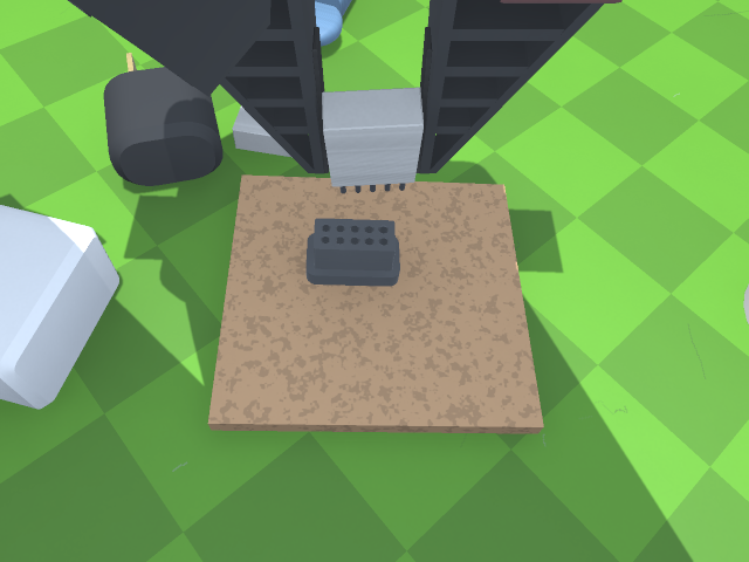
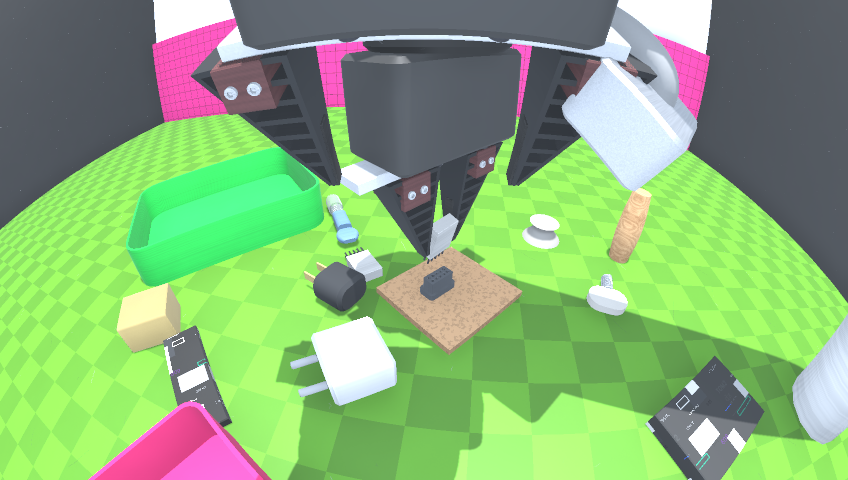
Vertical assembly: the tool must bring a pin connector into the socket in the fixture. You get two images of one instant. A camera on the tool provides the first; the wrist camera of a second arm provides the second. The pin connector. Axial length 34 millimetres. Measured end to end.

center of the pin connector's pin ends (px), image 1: x=372, y=182
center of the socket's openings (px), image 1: x=354, y=234
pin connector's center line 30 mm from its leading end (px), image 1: x=372, y=119
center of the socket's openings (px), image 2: x=438, y=274
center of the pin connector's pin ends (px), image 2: x=433, y=256
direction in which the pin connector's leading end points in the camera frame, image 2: [-0.17, 0.63, 0.76]
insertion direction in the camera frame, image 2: [-0.03, 0.82, 0.57]
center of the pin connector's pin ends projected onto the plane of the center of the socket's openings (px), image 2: x=432, y=265
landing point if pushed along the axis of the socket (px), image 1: x=370, y=204

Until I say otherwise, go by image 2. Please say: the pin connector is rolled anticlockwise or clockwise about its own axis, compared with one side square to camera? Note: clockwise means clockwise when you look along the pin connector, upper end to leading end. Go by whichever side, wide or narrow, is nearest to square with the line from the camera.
clockwise

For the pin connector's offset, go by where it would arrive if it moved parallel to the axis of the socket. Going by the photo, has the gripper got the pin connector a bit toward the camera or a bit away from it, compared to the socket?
A bit away from the camera, 9.3 mm.

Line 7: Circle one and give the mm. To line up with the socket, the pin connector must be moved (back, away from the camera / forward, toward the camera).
Forward, toward the camera, 9.3 mm

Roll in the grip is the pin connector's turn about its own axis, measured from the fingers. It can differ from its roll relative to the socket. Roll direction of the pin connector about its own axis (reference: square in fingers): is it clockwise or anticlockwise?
anticlockwise

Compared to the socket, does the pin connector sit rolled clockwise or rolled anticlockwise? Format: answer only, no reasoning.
anticlockwise

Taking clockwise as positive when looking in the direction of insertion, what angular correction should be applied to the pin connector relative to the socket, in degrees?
3°

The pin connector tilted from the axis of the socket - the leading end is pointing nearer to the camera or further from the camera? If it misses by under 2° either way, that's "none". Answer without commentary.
further

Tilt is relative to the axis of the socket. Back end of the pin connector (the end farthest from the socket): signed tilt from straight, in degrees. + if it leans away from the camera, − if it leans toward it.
-15°

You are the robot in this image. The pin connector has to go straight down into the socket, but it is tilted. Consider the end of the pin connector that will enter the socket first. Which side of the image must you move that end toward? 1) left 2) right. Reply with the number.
2

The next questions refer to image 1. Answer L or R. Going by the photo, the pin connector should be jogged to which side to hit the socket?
L

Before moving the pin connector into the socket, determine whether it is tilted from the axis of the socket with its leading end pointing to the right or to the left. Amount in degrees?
right, 3°

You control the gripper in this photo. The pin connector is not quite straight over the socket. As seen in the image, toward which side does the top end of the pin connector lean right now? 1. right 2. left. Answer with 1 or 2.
2
